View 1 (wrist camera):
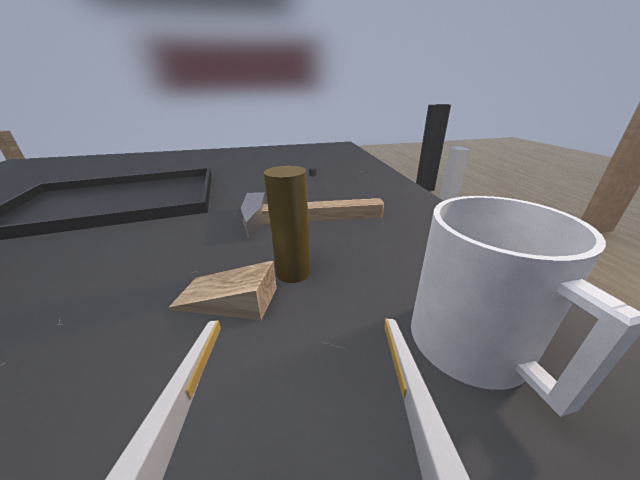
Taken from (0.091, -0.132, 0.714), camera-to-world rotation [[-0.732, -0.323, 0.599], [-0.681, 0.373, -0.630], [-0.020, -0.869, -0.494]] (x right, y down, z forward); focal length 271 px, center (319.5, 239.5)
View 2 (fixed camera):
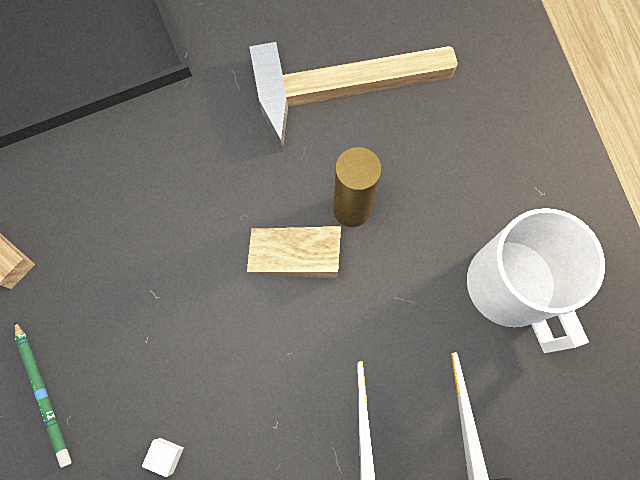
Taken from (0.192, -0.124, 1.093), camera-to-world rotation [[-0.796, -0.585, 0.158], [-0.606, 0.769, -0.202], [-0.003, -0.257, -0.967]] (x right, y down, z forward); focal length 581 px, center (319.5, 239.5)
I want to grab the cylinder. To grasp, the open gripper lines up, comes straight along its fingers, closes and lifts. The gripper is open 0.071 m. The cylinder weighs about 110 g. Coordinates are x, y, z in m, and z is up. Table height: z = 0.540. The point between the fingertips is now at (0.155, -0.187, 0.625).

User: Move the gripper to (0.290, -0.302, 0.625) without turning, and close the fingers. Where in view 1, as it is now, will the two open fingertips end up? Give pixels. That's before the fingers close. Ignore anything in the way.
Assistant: (256, 189) and (327, 188)

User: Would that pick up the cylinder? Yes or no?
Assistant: Yes
